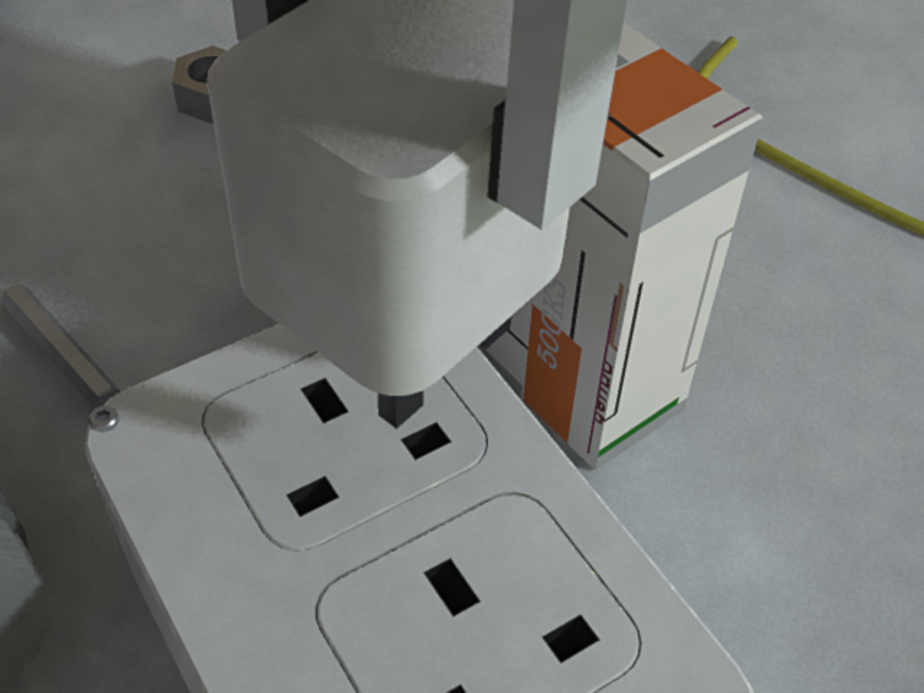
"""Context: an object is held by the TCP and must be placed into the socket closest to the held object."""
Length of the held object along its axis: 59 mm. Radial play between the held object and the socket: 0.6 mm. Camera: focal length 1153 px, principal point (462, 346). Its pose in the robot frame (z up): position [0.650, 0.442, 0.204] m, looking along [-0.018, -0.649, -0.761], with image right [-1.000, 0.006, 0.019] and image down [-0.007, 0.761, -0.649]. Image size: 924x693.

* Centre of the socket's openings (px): (344, 429)
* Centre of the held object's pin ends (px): (403, 341)
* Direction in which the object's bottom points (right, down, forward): [-0.04, 0.63, 0.78]
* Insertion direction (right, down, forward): [-0.02, 0.65, 0.76]
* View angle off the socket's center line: 37°
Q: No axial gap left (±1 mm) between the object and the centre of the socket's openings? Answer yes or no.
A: No
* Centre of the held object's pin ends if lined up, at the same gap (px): (338, 370)
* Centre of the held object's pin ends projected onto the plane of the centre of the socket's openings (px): (405, 401)
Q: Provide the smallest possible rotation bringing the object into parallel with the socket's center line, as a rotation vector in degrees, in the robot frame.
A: [2, 1, 0]
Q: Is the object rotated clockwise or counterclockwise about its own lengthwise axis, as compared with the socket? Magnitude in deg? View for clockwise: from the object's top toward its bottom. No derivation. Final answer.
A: Counterclockwise, 17°
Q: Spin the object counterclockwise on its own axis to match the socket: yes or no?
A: No
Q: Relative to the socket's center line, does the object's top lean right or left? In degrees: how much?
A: Right, 1°
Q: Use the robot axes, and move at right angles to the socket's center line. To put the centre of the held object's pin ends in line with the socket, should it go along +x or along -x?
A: +x
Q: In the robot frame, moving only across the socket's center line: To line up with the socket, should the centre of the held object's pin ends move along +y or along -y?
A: +y
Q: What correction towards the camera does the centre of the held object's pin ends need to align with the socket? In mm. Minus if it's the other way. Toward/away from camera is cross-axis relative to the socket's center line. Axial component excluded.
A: +5
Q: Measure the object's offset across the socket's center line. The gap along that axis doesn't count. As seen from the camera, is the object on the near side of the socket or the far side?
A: far
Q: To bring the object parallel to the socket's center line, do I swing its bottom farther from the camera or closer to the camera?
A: Closer
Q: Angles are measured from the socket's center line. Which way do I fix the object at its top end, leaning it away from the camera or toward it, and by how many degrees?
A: Away from the camera, 2°
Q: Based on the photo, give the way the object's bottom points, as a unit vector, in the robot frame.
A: [0.02, -0.03, -1.00]
